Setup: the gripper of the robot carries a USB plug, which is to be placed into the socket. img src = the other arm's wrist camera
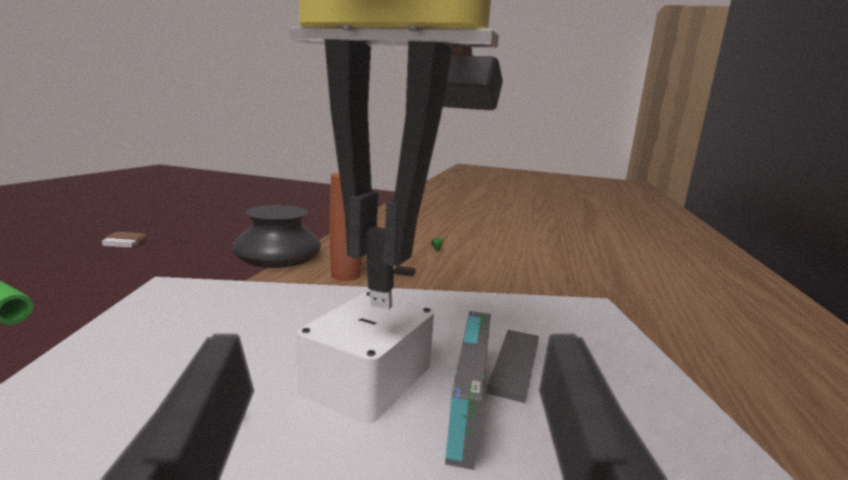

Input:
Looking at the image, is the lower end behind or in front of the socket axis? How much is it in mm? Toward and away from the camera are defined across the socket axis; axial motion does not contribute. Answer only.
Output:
24.8 mm in front

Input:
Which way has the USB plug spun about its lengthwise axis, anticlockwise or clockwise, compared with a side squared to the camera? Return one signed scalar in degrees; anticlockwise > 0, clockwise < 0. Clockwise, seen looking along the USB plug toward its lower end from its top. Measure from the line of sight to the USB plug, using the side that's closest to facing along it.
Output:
-28

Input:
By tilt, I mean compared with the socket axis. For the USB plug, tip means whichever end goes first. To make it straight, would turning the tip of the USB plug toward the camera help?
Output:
Yes

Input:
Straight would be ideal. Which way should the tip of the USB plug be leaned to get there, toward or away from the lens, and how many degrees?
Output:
Toward the lens, 5°

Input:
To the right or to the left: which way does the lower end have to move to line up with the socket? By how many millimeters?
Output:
8.1 mm left

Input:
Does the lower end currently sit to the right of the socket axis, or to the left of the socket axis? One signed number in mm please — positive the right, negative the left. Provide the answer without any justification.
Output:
+8.1

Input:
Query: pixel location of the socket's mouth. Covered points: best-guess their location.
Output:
[367, 321]

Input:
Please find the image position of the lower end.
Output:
[381, 306]

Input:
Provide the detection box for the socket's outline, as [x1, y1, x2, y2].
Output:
[357, 317, 377, 325]

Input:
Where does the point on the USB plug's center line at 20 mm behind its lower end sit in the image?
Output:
[380, 275]

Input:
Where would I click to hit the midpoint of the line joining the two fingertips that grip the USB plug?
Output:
[379, 256]

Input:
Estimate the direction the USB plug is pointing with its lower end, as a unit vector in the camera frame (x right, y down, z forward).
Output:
[-0.01, 0.93, 0.37]

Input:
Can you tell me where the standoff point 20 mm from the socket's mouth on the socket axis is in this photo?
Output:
[368, 292]

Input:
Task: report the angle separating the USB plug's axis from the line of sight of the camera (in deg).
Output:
60

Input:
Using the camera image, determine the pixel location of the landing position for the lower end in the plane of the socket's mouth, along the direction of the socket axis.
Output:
[379, 341]
